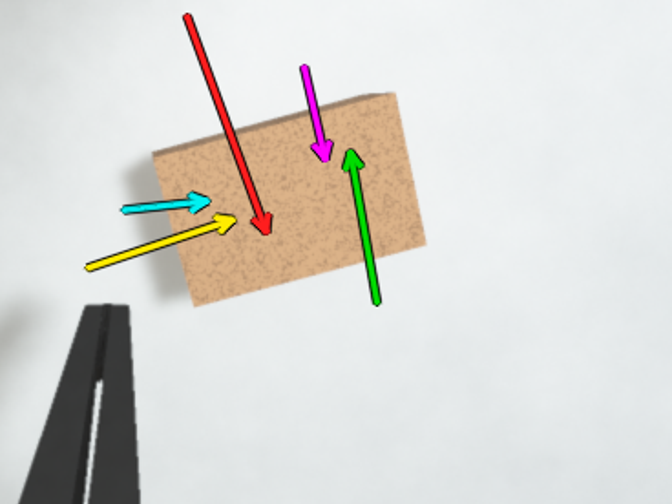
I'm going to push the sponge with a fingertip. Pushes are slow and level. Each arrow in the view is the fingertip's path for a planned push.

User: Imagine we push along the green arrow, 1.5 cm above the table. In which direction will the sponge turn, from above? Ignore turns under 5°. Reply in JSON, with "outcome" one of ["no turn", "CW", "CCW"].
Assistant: {"outcome": "CCW"}
